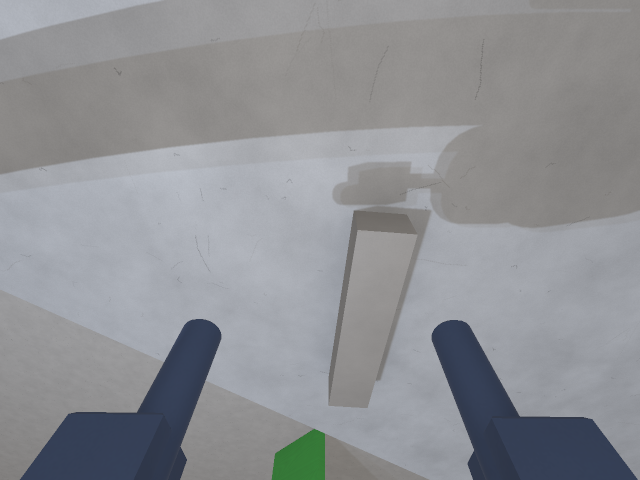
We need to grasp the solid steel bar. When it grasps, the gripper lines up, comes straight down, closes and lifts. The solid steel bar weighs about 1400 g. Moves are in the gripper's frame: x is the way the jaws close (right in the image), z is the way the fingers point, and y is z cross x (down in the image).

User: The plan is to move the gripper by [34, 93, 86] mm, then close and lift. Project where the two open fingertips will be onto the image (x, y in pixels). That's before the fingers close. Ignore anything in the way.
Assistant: [319, 328] and [418, 328]

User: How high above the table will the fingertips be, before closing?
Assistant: 17 mm

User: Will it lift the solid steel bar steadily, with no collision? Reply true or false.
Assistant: true
